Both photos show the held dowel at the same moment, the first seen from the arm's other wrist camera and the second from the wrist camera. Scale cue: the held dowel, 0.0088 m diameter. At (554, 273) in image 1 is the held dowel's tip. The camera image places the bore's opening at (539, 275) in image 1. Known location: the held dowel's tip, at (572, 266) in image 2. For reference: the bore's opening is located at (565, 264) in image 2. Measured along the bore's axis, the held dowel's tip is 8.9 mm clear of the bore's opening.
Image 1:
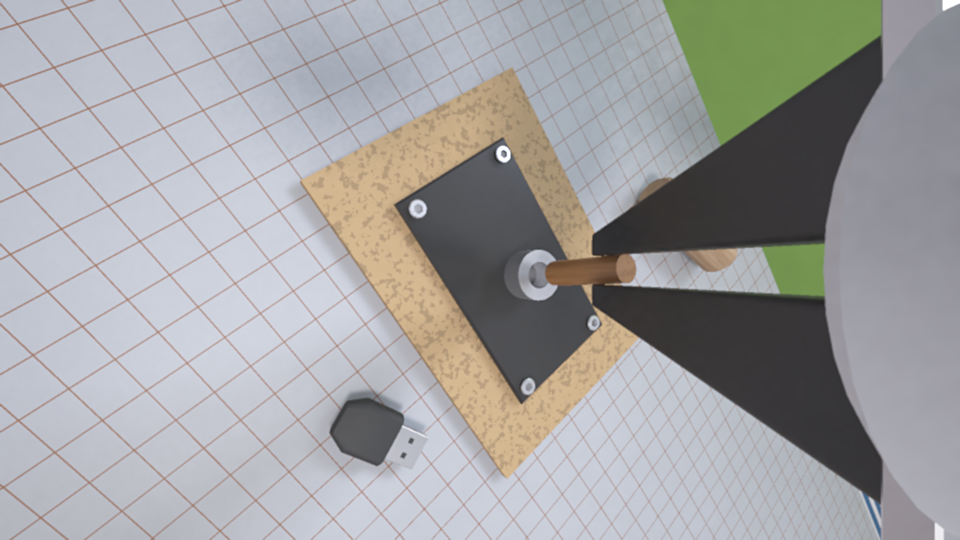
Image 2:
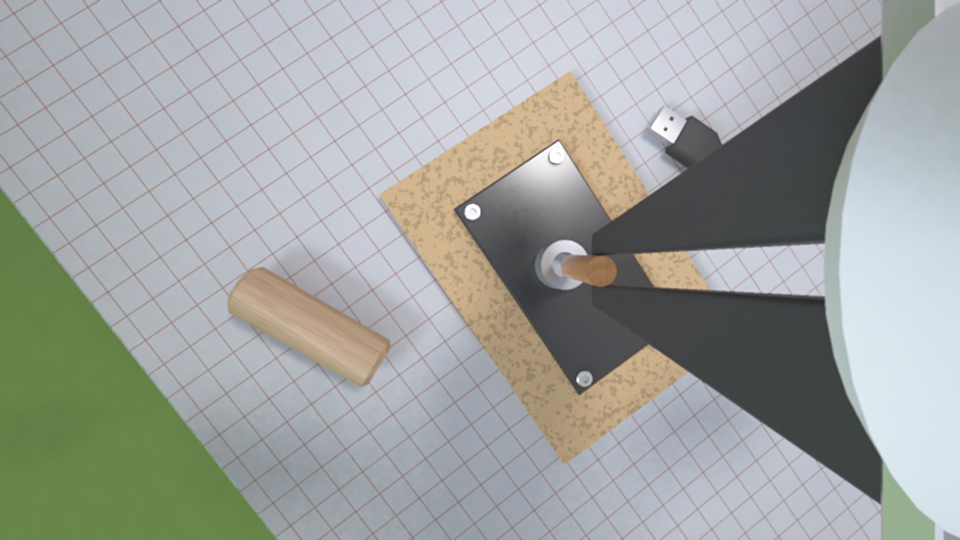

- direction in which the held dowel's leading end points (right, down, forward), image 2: [-0.04, -0.05, 1.00]
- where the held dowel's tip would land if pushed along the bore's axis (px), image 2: (565, 266)
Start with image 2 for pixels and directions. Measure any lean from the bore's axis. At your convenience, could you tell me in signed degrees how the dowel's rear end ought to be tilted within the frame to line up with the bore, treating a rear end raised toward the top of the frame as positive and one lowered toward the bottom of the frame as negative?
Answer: +2.9°
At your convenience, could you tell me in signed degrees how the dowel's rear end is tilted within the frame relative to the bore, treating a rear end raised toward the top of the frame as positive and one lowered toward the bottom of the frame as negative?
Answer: -2.9°
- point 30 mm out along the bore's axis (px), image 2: (594, 263)
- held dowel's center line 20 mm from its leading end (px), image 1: (596, 270)
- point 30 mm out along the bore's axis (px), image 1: (596, 276)
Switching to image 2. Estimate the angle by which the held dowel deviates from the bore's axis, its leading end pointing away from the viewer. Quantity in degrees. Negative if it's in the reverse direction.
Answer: 3.7
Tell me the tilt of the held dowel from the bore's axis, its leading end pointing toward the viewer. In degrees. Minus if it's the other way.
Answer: -3.7
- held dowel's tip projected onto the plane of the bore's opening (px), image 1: (539, 273)
